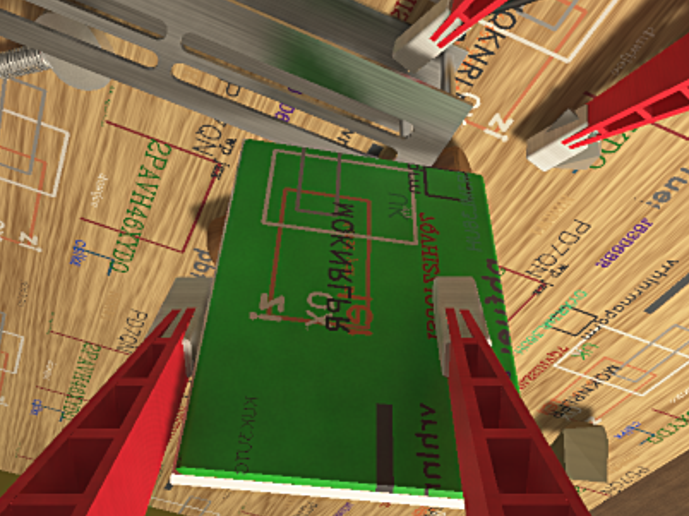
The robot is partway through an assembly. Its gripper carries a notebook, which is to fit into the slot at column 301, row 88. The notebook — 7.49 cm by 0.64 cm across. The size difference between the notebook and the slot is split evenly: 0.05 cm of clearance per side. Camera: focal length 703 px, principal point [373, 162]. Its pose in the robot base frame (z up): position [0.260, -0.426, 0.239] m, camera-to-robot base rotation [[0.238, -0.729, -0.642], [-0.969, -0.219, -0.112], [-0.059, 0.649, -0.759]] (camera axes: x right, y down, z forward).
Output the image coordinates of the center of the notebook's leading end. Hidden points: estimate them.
[365, 162]
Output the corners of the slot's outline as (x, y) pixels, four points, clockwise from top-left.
[186, 30], [415, 125], [405, 141], [180, 50]
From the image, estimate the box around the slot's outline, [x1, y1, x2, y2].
[180, 30, 415, 141]
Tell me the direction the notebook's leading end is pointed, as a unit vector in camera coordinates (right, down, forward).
[0.00, -0.67, 0.74]
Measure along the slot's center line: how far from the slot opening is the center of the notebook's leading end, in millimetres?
12.8 mm
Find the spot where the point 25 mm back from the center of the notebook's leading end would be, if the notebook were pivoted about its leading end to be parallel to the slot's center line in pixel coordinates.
[359, 220]
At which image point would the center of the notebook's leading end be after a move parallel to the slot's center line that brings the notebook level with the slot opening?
[368, 136]
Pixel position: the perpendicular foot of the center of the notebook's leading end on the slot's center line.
[295, 113]
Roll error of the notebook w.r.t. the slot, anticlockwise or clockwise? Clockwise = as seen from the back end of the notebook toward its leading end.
Anticlockwise
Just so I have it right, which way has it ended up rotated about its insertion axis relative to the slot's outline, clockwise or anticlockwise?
Anticlockwise
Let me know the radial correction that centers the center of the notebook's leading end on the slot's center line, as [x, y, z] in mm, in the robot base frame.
[12.2, 23.9, 0.0]
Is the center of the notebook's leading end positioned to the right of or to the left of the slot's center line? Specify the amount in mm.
23.0 mm right
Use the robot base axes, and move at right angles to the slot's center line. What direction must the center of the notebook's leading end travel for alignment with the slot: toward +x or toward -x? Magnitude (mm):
12.2 mm +x
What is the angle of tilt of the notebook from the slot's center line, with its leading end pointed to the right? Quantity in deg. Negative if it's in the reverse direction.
-3.6
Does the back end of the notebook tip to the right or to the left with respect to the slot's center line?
Right
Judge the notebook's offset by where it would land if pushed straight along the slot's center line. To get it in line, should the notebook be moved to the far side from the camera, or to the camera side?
To the camera side, 13.9 mm.
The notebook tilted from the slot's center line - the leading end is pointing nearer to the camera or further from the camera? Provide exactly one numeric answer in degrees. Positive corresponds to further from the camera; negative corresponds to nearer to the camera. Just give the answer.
-0.9
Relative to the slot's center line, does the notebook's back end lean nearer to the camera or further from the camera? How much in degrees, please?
0.9° further
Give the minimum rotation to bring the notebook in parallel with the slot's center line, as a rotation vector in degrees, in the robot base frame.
[-4, 1, 0]
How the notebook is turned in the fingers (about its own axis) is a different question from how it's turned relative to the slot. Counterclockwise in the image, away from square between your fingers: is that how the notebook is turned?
No
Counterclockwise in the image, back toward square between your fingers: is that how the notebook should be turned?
Yes
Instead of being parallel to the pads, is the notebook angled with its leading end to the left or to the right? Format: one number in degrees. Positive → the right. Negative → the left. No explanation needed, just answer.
0.0
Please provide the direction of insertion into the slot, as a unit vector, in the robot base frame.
[0.00, 0.00, -1.00]
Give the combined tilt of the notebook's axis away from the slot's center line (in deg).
3.7
